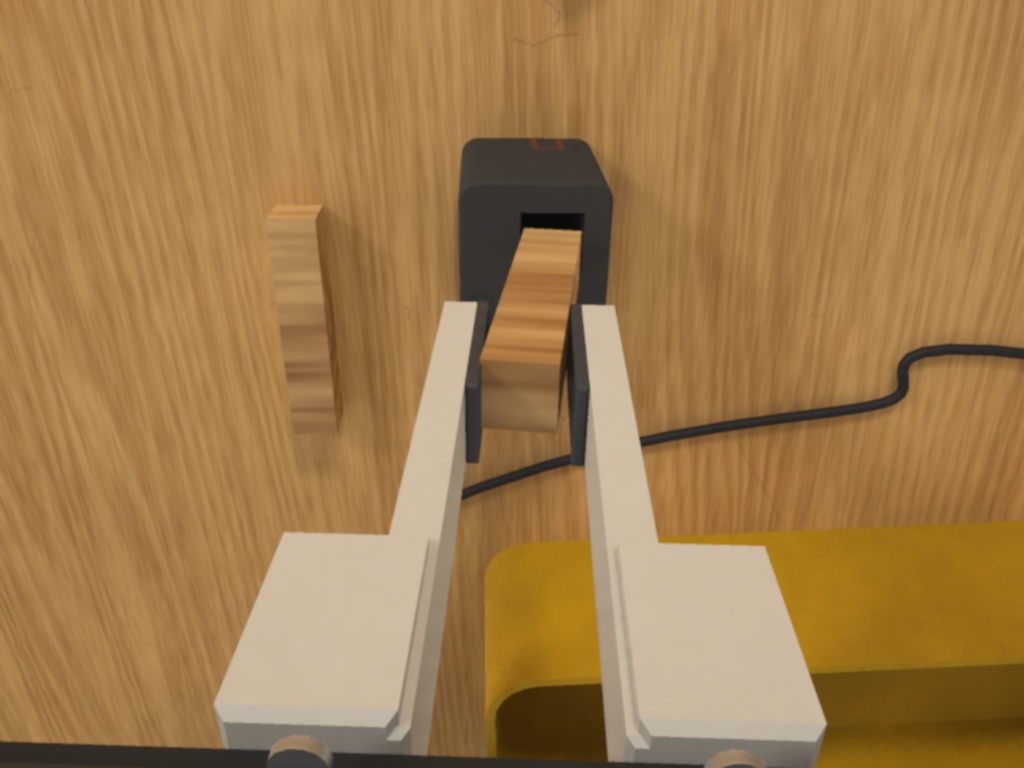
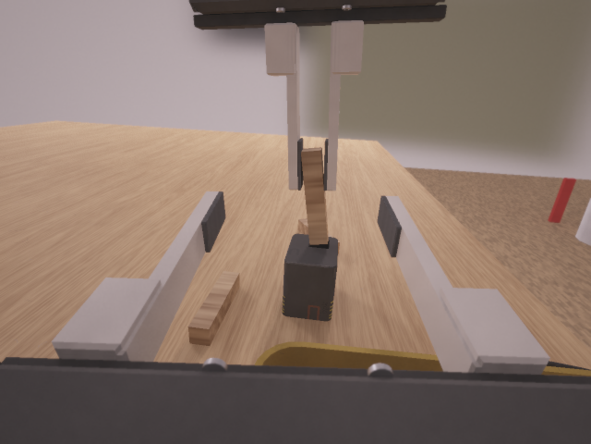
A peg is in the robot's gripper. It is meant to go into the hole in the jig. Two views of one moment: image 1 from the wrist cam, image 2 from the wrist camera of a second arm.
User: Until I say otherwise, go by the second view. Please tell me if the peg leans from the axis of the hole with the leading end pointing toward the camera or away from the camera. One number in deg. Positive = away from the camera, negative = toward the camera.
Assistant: 0.0
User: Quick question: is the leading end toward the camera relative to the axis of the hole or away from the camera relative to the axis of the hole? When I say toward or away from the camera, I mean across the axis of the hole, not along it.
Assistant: toward
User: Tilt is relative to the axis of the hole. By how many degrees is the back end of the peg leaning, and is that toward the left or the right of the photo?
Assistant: 8.9°, toward the left.
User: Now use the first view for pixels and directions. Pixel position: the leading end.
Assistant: (551, 256)
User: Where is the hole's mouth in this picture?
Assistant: (551, 243)
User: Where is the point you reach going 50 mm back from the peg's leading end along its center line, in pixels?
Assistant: (527, 358)
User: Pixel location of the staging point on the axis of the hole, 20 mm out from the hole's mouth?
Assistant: (558, 276)
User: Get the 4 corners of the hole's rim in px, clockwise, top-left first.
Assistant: (520, 212), (584, 213), (581, 273), (519, 273)
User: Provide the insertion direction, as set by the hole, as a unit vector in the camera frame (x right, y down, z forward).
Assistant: [-0.03, -0.48, 0.88]
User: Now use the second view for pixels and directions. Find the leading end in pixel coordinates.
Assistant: (319, 240)
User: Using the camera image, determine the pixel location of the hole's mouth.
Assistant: (319, 243)
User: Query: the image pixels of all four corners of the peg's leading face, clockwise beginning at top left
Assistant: (311, 237), (328, 236), (327, 244), (309, 244)
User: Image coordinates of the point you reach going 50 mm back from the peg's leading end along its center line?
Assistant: (313, 170)
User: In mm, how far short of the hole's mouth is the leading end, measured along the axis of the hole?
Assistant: 3.2 mm
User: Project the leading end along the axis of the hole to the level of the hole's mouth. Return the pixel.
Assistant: (318, 244)
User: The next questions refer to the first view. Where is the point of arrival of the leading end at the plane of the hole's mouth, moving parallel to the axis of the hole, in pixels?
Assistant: (550, 251)
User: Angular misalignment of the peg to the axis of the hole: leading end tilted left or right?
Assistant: right
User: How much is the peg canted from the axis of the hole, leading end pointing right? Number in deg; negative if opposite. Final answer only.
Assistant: 8.7
